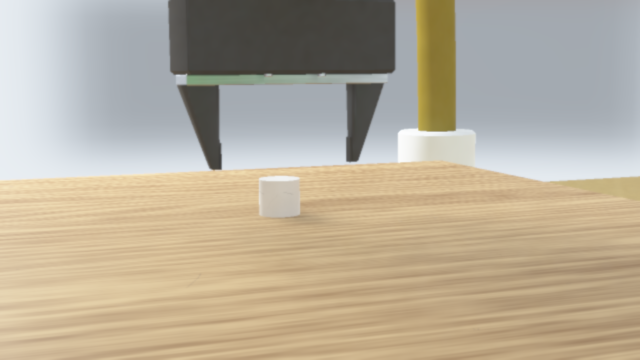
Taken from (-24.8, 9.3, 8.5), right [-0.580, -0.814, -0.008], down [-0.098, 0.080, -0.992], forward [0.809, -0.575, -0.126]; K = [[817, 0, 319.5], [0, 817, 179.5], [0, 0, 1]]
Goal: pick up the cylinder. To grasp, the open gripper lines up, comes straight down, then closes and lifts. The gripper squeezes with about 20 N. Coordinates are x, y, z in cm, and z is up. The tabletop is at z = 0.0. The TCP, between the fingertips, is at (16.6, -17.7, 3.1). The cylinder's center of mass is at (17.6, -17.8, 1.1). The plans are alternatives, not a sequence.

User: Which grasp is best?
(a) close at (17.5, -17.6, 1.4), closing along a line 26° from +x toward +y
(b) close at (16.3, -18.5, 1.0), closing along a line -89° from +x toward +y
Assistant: (a)

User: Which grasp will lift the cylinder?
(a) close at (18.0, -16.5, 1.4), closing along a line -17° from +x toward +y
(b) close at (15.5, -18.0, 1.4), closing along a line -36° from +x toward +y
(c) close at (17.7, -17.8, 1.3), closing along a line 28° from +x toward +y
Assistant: (c)

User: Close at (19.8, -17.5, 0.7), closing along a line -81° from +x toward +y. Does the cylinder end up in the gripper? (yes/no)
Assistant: no

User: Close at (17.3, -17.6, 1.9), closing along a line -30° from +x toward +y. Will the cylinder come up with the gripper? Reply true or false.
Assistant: true

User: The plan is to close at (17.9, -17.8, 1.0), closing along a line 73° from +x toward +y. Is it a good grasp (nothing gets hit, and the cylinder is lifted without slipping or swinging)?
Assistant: Yes

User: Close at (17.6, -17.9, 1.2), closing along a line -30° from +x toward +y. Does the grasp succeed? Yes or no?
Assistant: Yes

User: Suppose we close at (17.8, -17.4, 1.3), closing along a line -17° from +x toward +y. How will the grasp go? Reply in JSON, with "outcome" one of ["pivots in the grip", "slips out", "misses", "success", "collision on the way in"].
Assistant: {"outcome": "success"}
